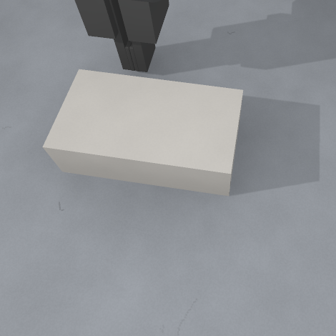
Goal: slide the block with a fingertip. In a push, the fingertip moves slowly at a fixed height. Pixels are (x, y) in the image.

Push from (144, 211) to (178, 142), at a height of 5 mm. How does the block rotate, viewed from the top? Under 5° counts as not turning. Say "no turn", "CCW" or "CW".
CCW
